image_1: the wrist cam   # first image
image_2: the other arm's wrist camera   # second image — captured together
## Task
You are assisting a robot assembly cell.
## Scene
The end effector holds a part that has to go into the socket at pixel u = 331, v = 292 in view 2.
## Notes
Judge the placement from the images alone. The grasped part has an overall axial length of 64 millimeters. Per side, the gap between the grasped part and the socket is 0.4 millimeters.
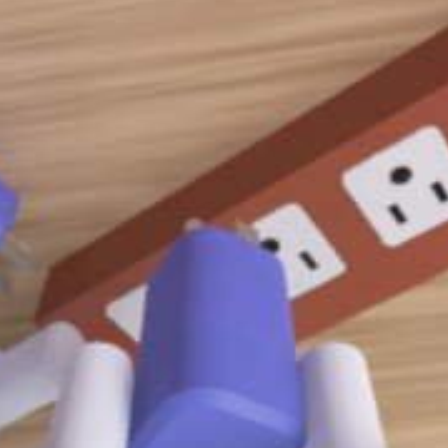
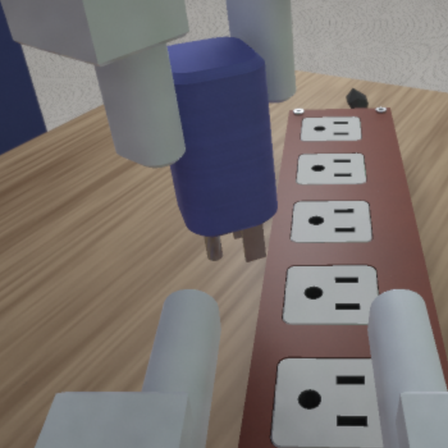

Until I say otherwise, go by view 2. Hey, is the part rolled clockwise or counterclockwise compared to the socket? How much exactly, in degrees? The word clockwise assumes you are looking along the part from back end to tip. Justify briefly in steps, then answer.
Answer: Across its tip, its midline runs from (208, 259) to (258, 244)
Matched to the socket, that would run from (207, 252) to (259, 251)
So it's rolled about 25° counterclockwise
Answer: 25 deg counterclockwise
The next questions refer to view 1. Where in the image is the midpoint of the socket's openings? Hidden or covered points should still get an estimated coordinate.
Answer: (280, 259)
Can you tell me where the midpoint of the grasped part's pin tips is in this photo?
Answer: (215, 235)
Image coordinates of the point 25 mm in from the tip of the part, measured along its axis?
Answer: (215, 304)
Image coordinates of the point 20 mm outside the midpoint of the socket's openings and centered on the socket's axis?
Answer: (287, 306)
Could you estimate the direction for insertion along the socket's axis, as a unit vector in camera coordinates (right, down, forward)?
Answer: [-0.01, -0.57, 0.82]
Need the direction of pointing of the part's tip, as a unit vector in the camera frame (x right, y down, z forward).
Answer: [0.00, -0.57, 0.82]
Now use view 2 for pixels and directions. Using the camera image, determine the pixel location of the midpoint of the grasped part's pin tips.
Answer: (233, 251)
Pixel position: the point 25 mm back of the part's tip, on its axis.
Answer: (223, 183)
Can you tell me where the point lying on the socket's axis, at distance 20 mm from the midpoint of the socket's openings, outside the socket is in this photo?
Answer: (330, 244)
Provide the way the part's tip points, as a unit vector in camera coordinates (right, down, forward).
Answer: [0.06, 0.85, 0.52]
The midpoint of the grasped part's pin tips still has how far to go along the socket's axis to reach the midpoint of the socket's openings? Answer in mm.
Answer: 19.0 mm
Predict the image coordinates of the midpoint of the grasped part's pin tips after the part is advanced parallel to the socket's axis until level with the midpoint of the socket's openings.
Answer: (239, 297)
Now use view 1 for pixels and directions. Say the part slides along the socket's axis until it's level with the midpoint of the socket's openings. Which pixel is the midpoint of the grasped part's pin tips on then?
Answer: (214, 193)
